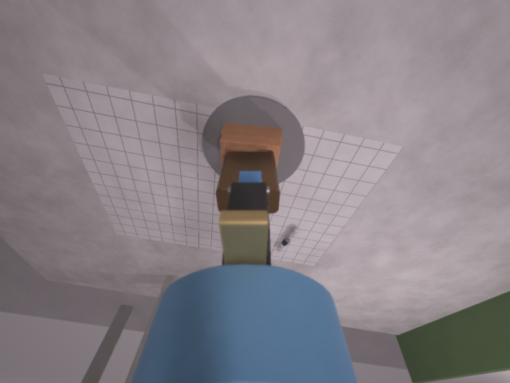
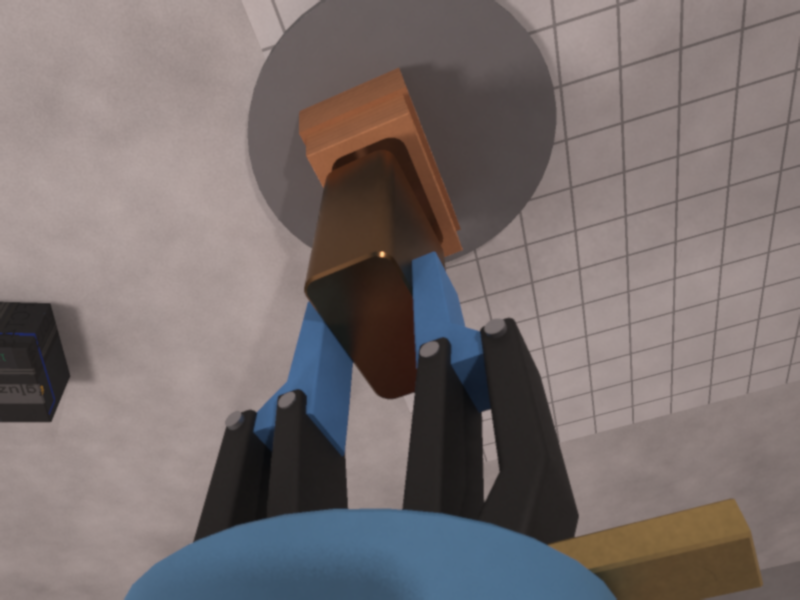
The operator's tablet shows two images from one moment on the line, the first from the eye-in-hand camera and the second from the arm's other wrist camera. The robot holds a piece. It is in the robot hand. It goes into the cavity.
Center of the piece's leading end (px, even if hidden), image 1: [249, 162]
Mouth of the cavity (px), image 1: [249, 159]
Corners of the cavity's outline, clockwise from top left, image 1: [224, 145], [274, 150], [271, 172], [225, 167]
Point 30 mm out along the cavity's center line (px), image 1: [246, 176]
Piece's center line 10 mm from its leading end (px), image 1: [249, 167]
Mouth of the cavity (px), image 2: [390, 207]
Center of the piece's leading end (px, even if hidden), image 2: [386, 218]
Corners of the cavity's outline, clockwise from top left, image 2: [325, 163], [400, 131], [447, 245], [381, 271]
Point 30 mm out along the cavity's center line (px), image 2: [399, 253]
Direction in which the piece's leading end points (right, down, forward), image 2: [0.00, -0.61, 0.80]
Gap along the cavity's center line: 8.9 mm
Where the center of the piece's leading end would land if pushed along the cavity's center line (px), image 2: [384, 206]
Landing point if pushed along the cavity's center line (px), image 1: [250, 157]
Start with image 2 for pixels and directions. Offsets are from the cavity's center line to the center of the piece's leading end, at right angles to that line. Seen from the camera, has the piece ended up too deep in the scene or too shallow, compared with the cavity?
Too shallow
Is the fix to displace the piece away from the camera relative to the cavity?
Yes
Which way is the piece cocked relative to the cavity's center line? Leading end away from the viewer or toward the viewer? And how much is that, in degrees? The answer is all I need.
Away, 3°
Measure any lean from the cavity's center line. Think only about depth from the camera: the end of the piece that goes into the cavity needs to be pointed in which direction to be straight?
Toward the camera
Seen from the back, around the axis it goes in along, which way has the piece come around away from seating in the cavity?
Counterclockwise
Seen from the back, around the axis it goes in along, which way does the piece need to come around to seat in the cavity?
Clockwise
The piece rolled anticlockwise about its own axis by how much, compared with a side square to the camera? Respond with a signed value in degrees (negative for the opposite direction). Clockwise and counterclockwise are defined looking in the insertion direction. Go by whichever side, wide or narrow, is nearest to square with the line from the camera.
27
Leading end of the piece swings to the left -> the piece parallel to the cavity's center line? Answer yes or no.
Yes
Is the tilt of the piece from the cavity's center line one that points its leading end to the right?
Yes
